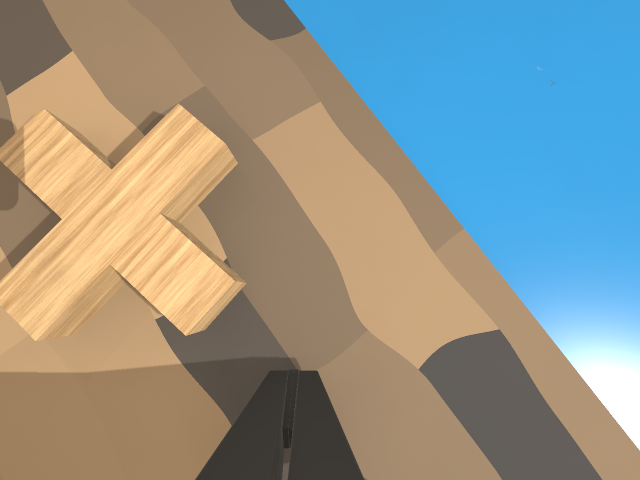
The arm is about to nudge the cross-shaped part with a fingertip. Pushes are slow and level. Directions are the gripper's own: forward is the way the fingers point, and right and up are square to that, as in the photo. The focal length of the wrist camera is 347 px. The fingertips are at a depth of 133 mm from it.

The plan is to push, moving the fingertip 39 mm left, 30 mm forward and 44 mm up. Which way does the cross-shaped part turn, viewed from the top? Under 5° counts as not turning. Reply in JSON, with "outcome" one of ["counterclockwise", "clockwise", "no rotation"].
{"outcome": "counterclockwise"}

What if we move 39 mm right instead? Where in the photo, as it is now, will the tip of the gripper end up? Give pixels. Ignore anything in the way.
(395, 379)

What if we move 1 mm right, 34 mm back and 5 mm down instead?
(288, 478)
